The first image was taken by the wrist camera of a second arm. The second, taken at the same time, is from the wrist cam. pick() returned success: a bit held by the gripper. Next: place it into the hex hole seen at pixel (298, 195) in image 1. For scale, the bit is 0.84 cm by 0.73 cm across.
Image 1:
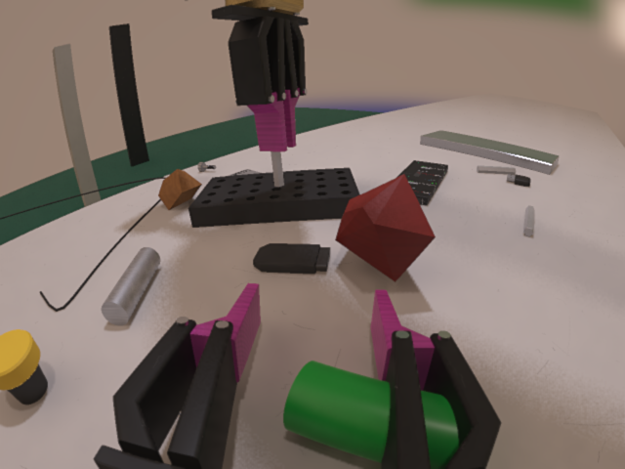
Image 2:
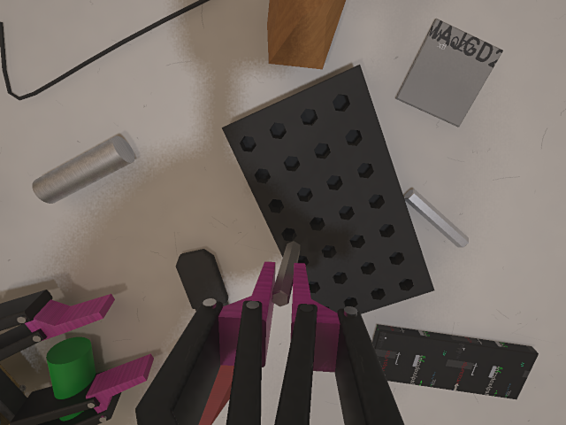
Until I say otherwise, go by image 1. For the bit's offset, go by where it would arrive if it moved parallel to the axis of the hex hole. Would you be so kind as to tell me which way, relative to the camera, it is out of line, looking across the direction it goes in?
Away from the camera
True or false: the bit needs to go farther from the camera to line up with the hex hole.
False
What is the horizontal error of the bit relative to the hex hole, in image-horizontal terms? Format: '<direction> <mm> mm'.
left 13.8 mm
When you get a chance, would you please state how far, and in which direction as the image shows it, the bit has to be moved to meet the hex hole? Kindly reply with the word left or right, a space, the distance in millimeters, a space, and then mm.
right 13.8 mm
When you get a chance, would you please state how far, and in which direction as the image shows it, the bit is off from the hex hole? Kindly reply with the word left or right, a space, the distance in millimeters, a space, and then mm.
left 13.8 mm
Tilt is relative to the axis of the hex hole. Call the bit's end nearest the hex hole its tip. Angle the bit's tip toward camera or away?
toward
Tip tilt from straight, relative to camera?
6° away from the camera.
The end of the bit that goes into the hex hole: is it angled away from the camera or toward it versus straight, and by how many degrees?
Away from the camera, 6°
